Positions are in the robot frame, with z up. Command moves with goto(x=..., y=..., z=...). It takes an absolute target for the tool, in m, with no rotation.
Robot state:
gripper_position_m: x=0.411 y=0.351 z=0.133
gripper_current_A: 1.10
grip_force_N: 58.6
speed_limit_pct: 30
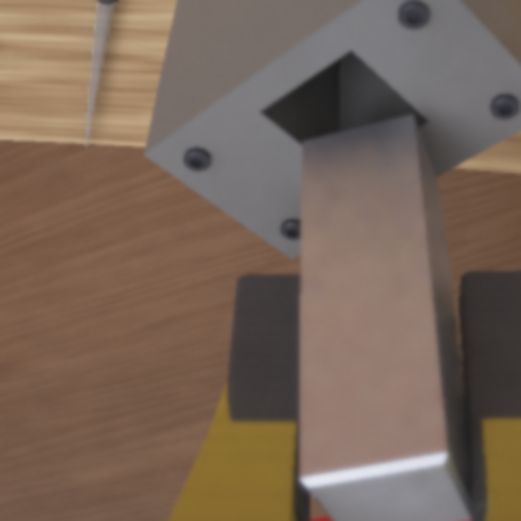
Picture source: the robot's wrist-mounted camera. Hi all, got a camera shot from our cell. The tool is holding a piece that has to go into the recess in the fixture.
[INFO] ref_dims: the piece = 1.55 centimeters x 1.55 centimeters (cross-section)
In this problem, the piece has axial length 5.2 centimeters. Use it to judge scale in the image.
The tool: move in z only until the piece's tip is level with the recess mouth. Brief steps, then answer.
Now at x=0.411 y=0.351 z=0.133
Move by x=0.000 y=0.000 z=-0.002
x: 0.411 + 0.000 = 0.411
y: 0.351 + 0.000 = 0.351
z: 0.133 - 0.002 = 0.131
Answer: goto(x=0.411, y=0.351, z=0.131)
